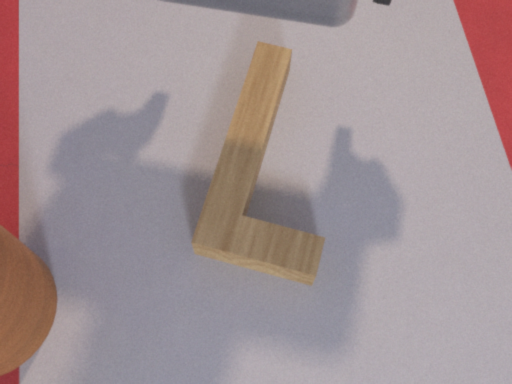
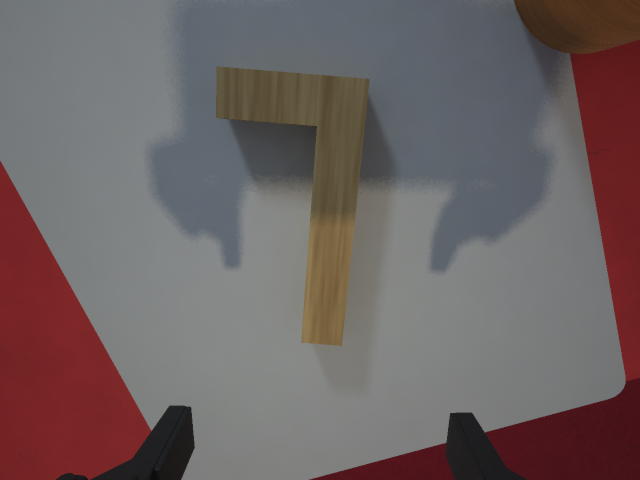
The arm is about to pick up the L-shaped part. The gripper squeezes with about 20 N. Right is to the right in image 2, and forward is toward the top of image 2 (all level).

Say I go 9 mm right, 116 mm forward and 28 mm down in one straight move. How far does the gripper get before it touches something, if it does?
All the way
